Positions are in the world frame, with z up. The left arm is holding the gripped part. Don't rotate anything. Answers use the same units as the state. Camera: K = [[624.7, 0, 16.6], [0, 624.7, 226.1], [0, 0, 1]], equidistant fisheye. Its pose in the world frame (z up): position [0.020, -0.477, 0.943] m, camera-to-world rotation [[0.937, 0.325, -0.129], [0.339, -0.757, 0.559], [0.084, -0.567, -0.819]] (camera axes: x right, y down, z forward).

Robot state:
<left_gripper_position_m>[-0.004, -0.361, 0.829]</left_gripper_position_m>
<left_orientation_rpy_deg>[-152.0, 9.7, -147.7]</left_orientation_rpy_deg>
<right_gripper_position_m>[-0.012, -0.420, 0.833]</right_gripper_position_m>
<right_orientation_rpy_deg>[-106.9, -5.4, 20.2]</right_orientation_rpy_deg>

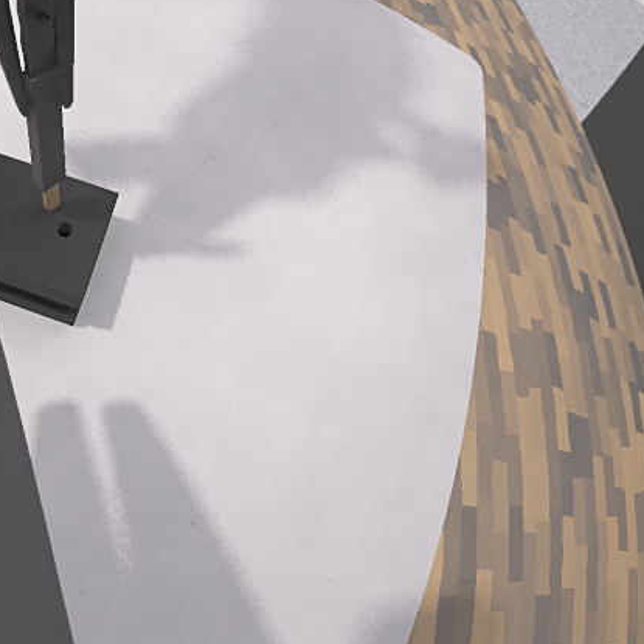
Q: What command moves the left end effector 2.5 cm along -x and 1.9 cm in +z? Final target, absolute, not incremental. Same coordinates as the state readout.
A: [-0.029, -0.361, 0.848]
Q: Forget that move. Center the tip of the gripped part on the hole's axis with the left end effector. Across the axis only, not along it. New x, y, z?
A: [0.003, -0.368, 0.829]
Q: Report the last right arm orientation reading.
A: [-106.9, -5.4, 20.2]
